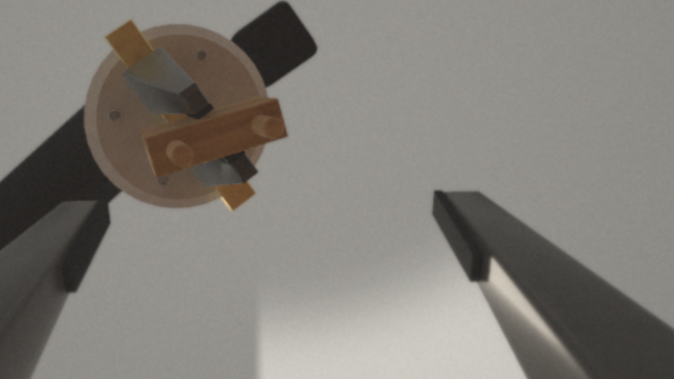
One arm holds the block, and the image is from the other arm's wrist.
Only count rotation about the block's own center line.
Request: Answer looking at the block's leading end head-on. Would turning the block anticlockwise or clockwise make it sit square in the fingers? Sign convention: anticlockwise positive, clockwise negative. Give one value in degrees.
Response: 20

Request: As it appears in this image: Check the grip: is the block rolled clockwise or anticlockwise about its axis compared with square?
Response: Clockwise
